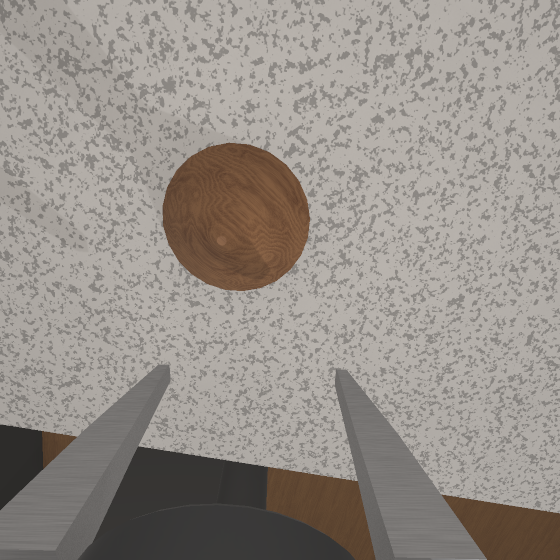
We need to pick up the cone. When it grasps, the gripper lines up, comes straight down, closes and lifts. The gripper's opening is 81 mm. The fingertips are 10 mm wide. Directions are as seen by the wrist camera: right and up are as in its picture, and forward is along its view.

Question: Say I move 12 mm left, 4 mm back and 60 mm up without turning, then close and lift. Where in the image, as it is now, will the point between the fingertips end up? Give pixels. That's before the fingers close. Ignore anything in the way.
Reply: (226, 249)

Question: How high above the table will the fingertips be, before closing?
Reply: 30 mm

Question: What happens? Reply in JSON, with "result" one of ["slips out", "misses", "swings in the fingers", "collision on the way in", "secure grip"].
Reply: {"result": "slips out"}

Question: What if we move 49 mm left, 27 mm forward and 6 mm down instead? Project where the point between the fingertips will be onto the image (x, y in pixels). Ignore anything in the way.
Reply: (171, 371)

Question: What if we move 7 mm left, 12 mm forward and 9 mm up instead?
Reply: (242, 349)

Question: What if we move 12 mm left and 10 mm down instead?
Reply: (228, 394)

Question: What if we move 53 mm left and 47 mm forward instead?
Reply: (175, 352)

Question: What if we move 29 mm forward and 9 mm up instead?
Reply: (257, 344)

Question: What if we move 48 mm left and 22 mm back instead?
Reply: (136, 389)

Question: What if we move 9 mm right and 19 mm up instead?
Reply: (270, 335)

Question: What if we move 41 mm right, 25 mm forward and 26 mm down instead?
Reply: (329, 406)
